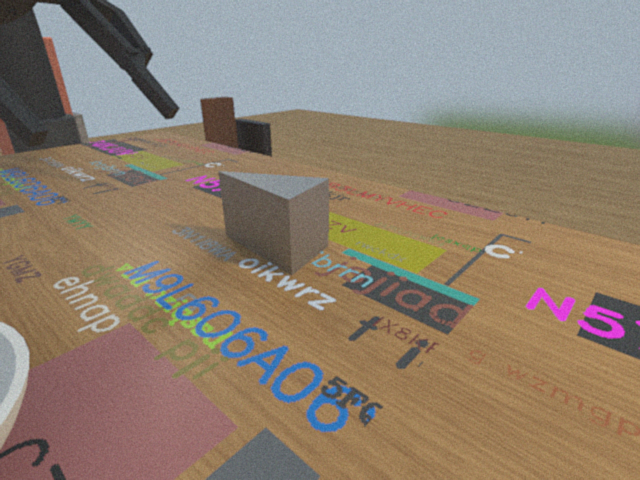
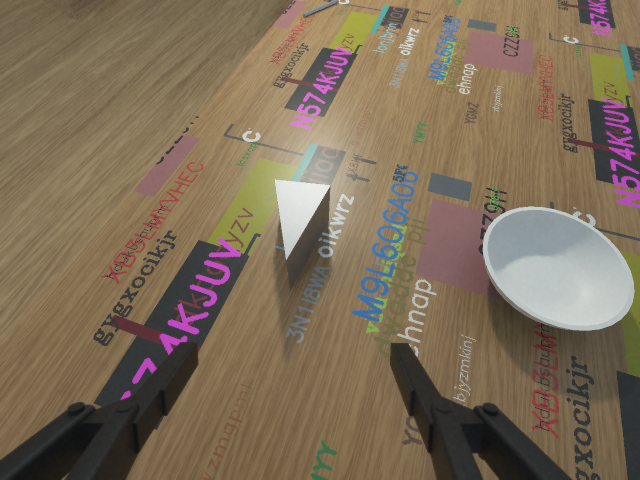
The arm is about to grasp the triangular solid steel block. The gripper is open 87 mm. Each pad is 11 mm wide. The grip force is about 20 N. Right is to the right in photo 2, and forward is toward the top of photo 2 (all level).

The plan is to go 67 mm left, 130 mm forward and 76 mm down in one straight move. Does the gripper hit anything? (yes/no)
yes
